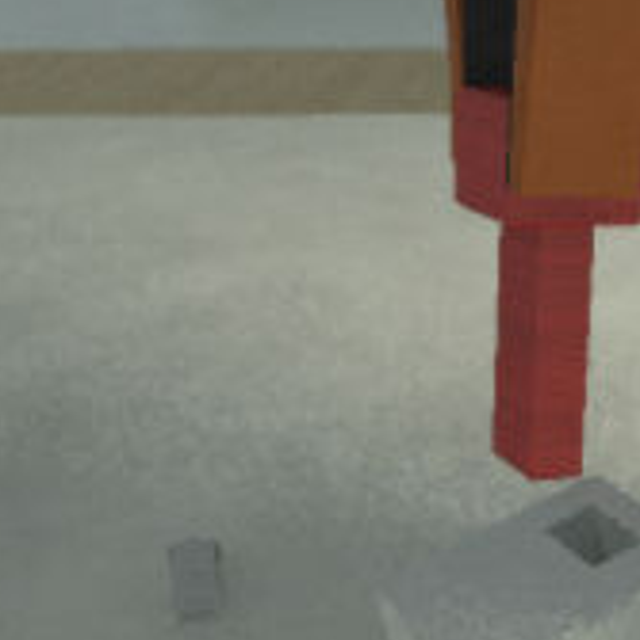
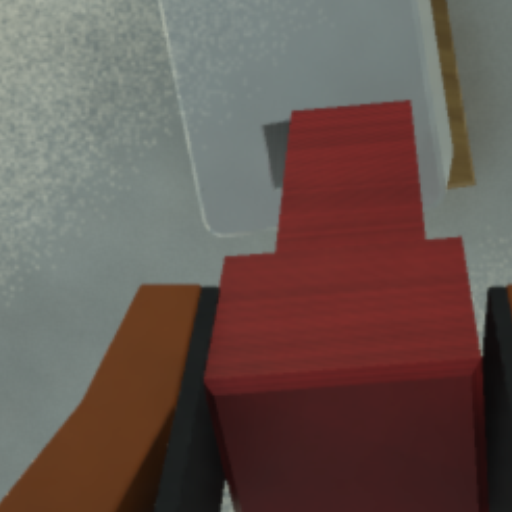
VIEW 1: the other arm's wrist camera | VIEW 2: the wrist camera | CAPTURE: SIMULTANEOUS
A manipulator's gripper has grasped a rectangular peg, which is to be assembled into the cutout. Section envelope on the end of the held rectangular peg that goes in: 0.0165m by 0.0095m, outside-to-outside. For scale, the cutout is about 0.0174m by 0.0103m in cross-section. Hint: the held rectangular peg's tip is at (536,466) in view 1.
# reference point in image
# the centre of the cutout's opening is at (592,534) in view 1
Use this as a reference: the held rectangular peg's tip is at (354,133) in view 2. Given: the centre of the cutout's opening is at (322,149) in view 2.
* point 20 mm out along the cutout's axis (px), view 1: (566,436)
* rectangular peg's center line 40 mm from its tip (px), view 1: (546,232)
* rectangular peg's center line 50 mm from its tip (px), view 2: (354,381)
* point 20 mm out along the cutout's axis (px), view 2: (298,176)
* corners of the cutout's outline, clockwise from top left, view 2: (262,125), (371,109), (382,174), (274,189)
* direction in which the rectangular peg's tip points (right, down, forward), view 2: [0.00, -0.52, 0.85]
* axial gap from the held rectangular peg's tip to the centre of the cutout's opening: 12.9 mm
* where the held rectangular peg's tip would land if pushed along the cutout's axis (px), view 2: (365,119)
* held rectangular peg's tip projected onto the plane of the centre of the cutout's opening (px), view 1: (553,527)

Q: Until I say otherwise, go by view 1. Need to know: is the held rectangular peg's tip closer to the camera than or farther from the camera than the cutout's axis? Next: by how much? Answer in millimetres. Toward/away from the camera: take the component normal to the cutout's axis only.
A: farther, 5.4 mm

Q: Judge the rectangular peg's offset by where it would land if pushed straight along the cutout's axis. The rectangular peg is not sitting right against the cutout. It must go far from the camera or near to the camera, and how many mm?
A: Near to the camera, by 5.4 mm.

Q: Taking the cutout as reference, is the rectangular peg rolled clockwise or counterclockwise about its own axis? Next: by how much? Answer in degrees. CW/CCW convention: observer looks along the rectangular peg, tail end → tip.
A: clockwise, 5 degrees

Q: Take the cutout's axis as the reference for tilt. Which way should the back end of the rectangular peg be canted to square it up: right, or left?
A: It should be canted left.

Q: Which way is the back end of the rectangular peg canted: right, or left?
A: It's canted right.

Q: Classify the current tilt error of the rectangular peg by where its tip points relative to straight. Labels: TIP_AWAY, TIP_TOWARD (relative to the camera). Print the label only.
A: TIP_TOWARD

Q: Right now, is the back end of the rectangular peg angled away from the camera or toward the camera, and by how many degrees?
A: Away from the camera, 12 degrees

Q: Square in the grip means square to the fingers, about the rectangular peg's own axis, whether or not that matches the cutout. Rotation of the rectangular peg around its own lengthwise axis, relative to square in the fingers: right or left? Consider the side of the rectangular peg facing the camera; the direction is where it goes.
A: right

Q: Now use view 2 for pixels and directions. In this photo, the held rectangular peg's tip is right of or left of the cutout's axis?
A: right

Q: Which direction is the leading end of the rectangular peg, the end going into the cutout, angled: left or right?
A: left

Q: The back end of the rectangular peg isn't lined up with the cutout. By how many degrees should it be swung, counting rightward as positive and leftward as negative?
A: -7°

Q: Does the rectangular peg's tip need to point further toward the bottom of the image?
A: Yes

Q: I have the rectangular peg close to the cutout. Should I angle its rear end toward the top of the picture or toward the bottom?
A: Top
